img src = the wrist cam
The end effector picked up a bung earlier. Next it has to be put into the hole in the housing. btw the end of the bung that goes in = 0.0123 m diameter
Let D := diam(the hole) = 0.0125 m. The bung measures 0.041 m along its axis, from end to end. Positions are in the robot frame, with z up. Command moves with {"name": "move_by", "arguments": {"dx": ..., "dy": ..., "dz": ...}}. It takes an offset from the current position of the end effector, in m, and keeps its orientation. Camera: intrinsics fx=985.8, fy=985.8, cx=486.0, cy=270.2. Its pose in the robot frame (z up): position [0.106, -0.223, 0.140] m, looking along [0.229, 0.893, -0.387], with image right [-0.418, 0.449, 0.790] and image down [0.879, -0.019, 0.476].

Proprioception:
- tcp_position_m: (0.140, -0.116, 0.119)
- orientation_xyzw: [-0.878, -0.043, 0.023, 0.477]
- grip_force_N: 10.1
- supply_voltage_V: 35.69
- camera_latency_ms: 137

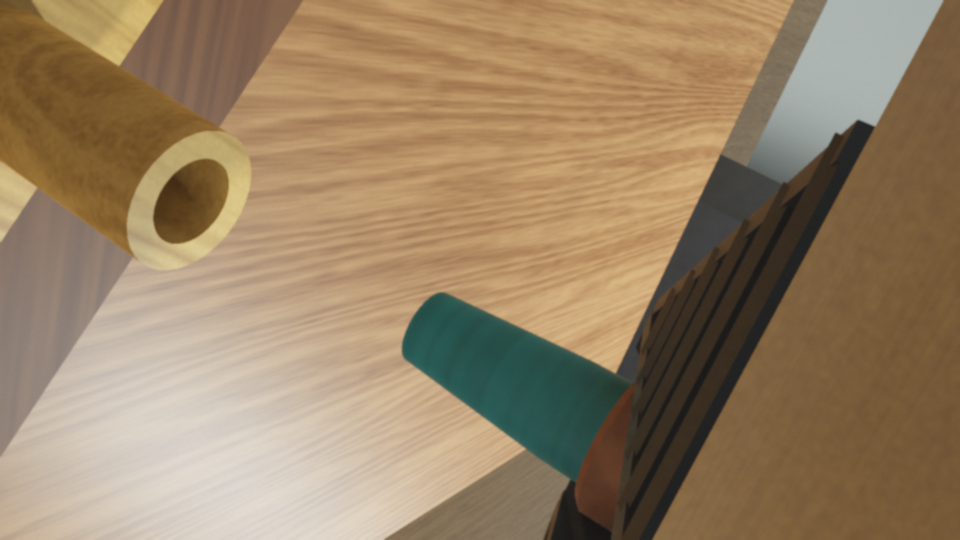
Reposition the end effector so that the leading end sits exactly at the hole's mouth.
{"name": "move_by", "arguments": {"dx": 0.002, "dy": -0.003, "dz": -0.037}}
